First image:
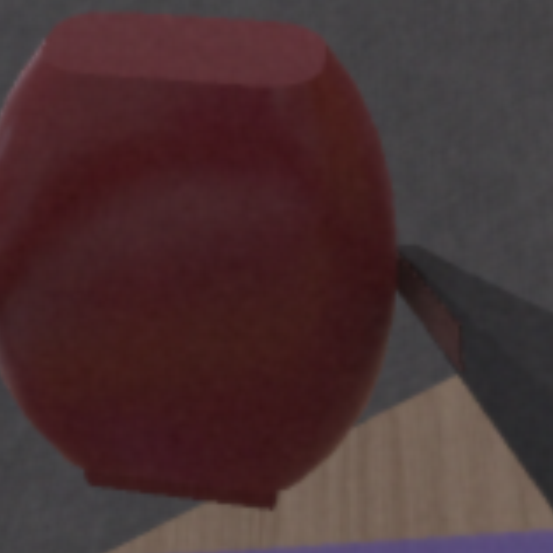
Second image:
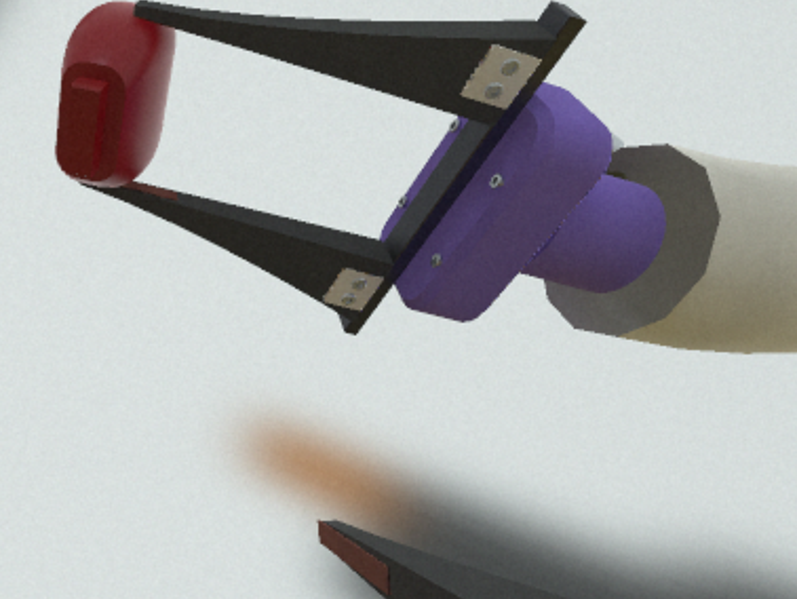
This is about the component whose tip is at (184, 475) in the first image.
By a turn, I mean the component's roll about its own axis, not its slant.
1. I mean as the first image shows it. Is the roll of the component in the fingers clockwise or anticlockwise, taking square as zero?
clockwise
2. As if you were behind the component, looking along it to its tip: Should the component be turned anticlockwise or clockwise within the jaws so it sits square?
anticlockwise
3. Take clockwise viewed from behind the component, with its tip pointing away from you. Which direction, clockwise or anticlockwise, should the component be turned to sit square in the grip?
anticlockwise
